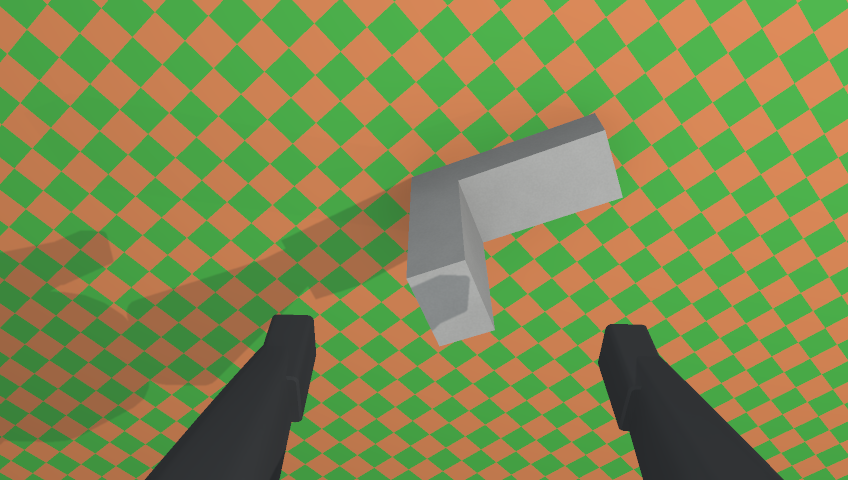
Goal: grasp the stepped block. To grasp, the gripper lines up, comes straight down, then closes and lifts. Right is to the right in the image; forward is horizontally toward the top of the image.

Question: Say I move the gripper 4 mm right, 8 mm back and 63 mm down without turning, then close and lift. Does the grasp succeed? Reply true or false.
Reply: false

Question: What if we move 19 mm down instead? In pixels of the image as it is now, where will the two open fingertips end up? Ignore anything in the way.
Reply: (326, 285) and (583, 293)

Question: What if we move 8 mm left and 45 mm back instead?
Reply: (300, 470) and (547, 476)

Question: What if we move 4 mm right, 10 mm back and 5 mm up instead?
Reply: (335, 386) and (618, 393)

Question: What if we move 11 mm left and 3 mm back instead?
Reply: (265, 347) and (548, 355)

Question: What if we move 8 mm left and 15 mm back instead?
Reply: (285, 385) and (556, 392)

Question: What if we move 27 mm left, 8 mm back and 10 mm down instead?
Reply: (213, 333) and (476, 340)
